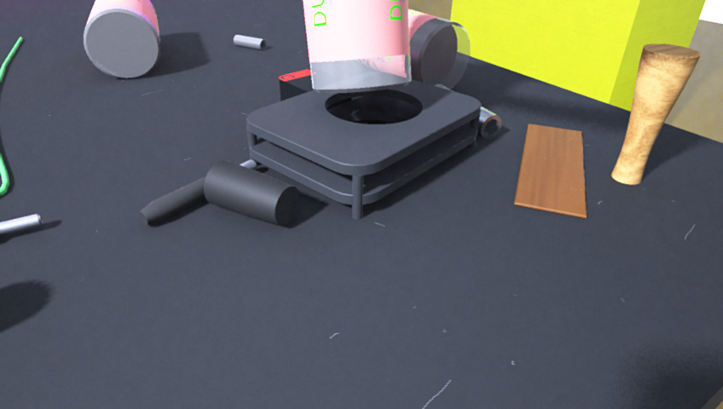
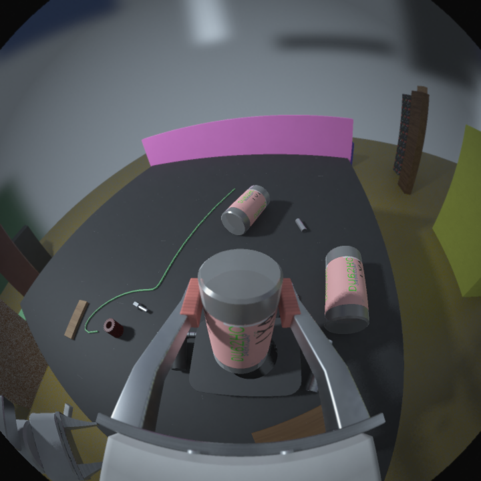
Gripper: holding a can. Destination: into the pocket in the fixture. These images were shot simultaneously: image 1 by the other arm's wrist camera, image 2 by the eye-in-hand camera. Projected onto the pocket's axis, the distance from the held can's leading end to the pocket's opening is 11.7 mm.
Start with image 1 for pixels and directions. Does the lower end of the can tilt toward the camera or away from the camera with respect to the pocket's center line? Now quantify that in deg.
Toward, 15 degrees

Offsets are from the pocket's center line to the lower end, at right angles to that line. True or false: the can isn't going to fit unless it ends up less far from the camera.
False

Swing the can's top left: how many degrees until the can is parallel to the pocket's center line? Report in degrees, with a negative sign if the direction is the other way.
-6

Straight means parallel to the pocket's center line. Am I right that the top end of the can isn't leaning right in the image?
Yes

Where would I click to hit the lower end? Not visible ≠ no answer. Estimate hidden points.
[362, 87]

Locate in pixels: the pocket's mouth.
[373, 104]

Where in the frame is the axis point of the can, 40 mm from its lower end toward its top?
[356, 7]

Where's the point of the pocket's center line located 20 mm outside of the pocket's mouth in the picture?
[374, 69]

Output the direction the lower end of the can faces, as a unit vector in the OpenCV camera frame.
[0.08, 0.95, 0.31]

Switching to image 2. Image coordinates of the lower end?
[240, 350]

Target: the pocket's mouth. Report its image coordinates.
[250, 354]

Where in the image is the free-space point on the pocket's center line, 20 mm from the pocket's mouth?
[248, 349]

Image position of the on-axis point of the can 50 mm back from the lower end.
[240, 321]

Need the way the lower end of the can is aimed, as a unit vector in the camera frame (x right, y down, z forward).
[0.00, 0.87, 0.49]

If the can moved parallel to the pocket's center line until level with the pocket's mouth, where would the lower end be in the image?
[242, 353]

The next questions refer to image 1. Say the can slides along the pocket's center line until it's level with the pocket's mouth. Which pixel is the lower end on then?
[361, 108]

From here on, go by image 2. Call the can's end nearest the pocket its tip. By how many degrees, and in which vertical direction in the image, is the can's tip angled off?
14° down

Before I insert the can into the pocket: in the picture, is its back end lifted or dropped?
Lifted

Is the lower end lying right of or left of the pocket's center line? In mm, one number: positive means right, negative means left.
-8.9
